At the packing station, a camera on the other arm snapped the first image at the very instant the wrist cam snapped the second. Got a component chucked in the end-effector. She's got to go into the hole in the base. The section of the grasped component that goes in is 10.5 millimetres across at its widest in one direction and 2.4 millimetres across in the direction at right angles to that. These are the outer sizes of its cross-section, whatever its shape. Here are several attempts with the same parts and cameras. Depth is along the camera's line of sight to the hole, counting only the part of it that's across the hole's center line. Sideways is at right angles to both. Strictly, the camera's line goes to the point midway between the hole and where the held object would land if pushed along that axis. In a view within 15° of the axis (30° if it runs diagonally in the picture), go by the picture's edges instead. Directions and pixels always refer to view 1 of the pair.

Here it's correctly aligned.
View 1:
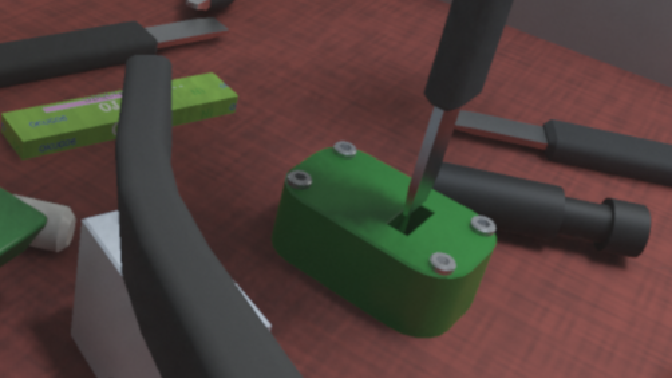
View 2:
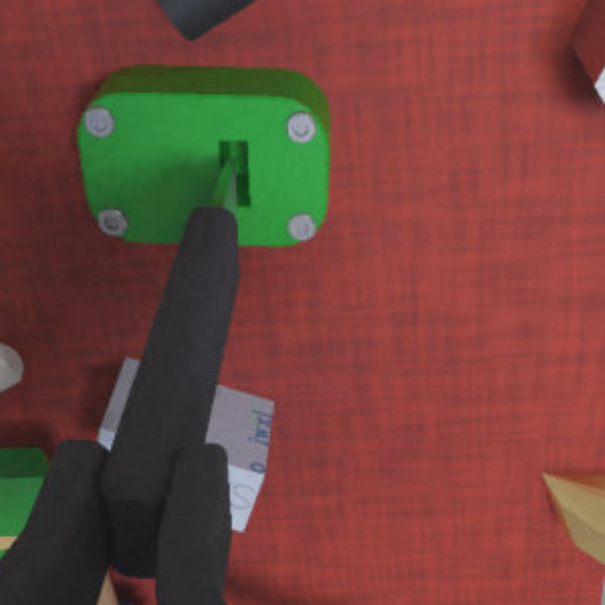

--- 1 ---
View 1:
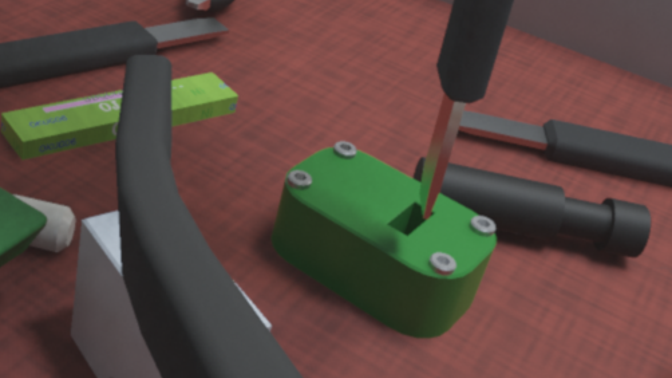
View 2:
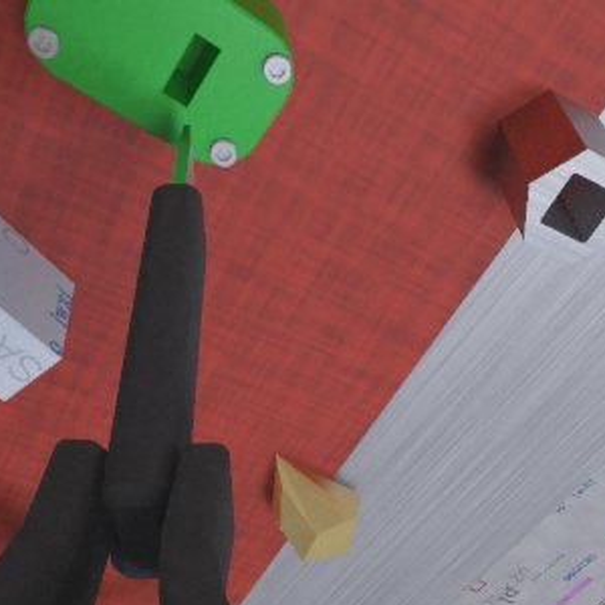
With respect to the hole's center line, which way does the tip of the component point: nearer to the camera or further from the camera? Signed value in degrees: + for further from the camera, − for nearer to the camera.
0
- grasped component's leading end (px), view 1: (423, 206)

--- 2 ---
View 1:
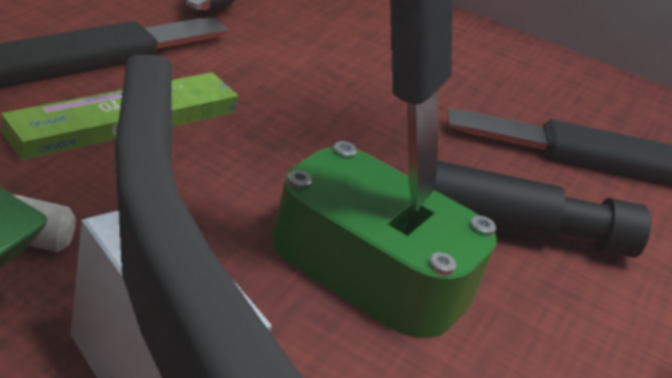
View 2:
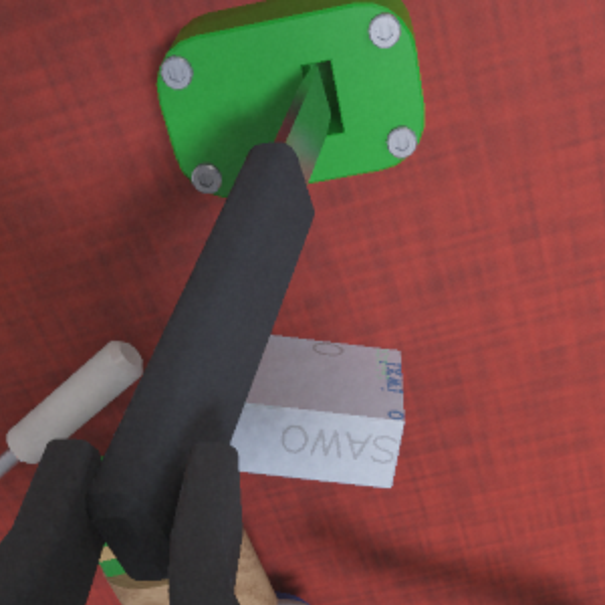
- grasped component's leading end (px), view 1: (423, 199)

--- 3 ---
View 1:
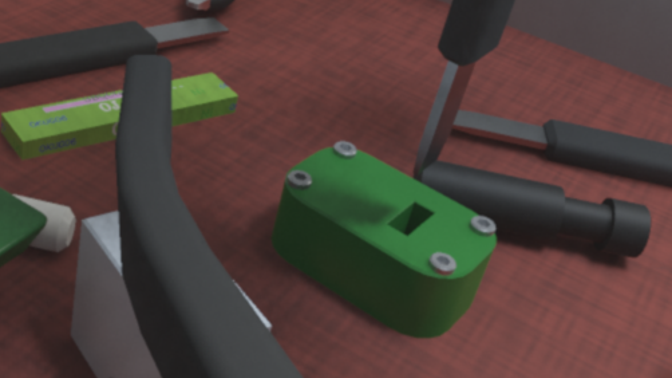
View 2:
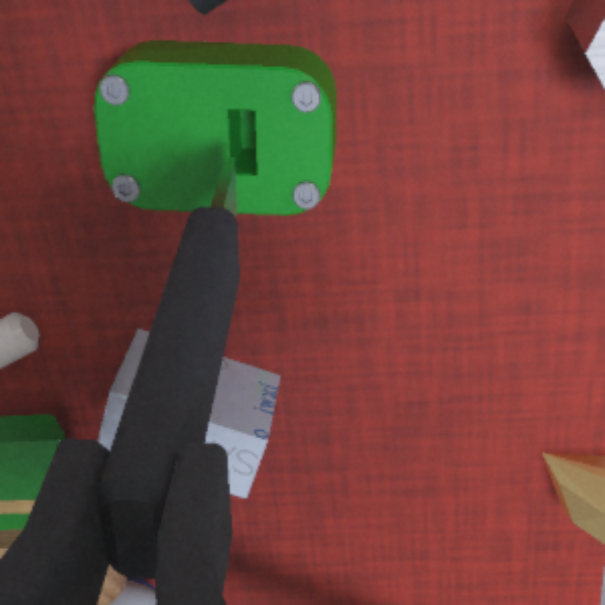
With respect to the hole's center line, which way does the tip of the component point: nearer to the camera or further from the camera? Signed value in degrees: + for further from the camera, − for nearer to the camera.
+2
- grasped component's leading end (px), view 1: (425, 166)
